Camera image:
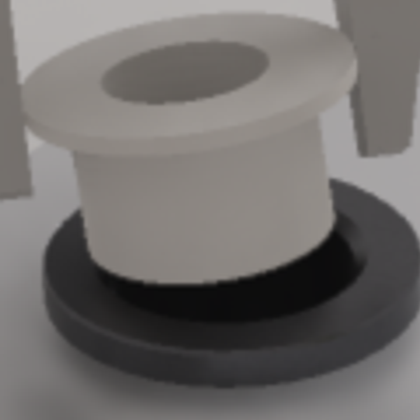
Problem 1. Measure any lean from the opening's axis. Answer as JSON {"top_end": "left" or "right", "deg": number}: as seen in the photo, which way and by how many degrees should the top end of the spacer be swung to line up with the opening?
{"top_end": "right", "deg": 5}
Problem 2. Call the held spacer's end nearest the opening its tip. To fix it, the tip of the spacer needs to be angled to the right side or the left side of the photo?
It needs to be angled to the left side.
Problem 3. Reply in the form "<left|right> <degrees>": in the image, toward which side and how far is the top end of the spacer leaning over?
left 5
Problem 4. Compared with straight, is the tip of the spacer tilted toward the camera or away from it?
The tip is tilted 5° toward the camera.
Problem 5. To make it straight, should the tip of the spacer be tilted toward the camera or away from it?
The tip should be tilted 5° away from the camera.
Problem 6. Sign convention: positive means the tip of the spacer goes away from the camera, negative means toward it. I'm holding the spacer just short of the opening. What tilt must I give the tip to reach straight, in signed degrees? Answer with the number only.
5
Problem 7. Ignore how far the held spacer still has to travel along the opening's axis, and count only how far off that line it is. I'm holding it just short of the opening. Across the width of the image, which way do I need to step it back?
To the right.
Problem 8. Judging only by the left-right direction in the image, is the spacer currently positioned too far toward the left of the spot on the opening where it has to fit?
Yes
